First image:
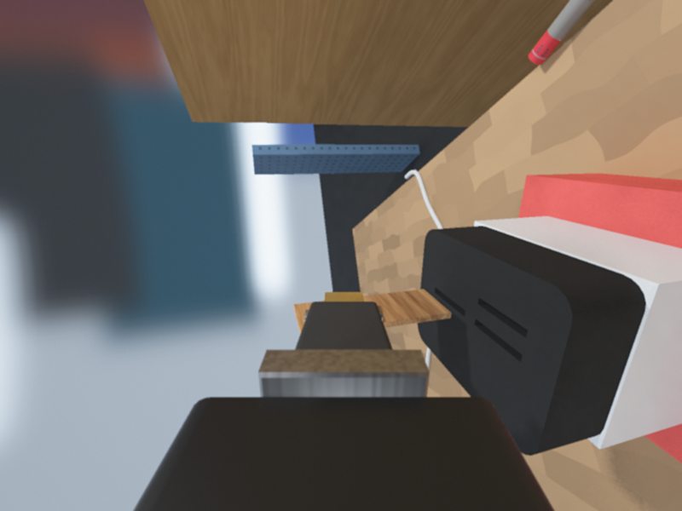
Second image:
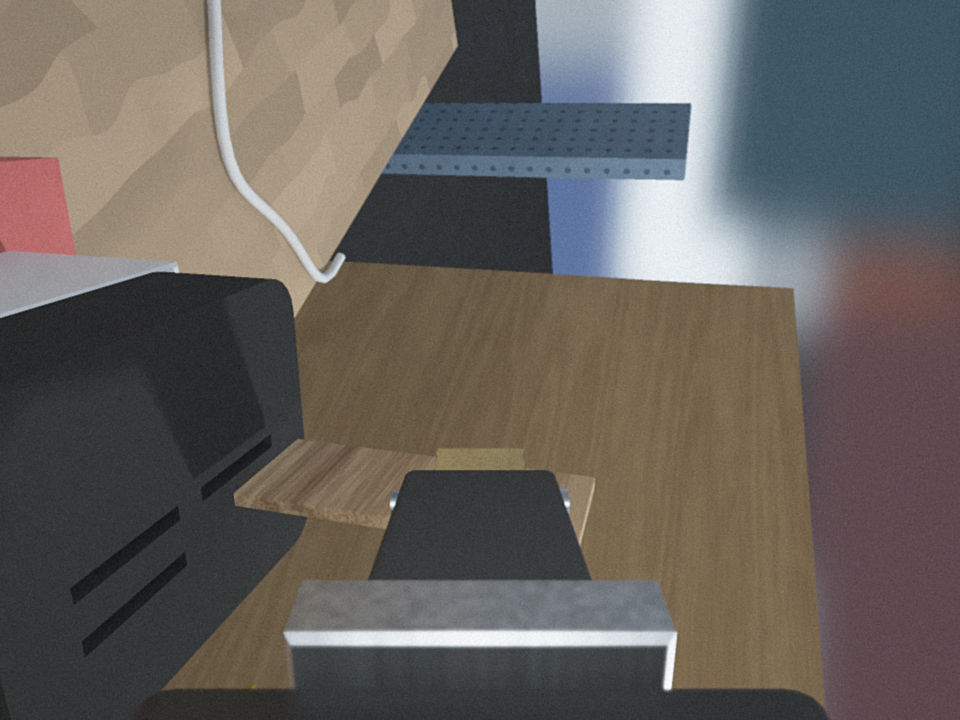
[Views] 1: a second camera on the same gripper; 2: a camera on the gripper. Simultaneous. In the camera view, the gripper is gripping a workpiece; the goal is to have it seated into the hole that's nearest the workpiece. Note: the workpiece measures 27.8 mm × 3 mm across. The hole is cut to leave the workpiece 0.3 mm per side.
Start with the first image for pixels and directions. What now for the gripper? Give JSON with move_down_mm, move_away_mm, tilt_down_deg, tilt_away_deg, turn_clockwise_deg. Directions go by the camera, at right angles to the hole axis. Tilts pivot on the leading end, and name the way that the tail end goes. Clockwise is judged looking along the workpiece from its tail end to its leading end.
{"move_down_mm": 0.2, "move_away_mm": 0.0, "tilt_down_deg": 0, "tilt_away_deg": 0, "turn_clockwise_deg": 0}
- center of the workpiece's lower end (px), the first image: [436, 302]
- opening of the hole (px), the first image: [448, 300]
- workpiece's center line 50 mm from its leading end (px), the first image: [344, 314]
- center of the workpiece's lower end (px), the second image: [267, 469]
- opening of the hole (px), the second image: [239, 465]
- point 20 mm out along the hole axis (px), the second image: [317, 476]
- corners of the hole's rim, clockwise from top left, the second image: [200, 487], [270, 433], [271, 446], [202, 501]
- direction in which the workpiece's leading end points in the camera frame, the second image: [-0.97, -0.09, 0.24]
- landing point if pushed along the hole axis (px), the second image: [239, 465]
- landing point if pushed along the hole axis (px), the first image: [448, 300]
